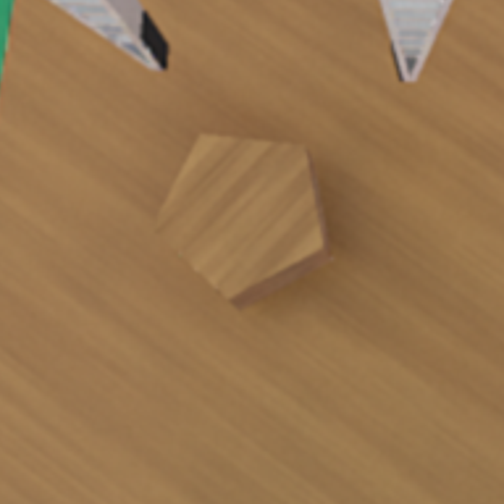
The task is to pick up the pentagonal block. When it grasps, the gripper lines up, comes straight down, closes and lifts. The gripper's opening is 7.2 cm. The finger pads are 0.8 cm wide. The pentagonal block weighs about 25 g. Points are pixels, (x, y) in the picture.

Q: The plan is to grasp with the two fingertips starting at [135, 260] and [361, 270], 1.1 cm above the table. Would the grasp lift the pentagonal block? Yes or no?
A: No
